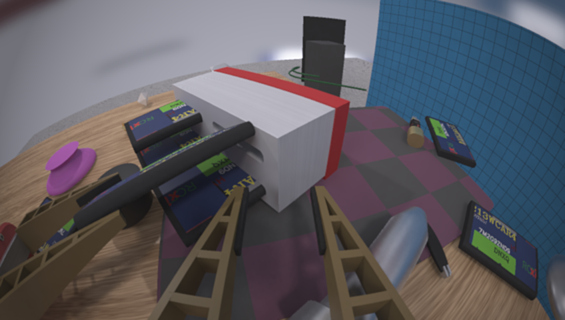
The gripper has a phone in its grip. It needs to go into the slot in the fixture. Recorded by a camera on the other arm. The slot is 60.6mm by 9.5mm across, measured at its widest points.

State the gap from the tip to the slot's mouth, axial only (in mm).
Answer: 0.7 mm
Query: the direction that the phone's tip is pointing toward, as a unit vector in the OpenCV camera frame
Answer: [0.70, -0.45, 0.55]
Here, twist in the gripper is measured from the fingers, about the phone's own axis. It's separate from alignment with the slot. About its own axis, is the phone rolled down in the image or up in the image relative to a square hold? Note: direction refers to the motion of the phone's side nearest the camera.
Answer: up
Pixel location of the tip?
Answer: [231, 133]
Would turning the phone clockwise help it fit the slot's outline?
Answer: Yes.
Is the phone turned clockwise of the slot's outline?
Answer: No.
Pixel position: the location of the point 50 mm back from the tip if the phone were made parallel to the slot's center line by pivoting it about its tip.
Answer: [163, 167]
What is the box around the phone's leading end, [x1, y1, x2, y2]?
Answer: [215, 122, 255, 141]
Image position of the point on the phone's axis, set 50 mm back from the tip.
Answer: [163, 167]
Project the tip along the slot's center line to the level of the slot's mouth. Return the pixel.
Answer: [232, 133]
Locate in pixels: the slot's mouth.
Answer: [234, 139]
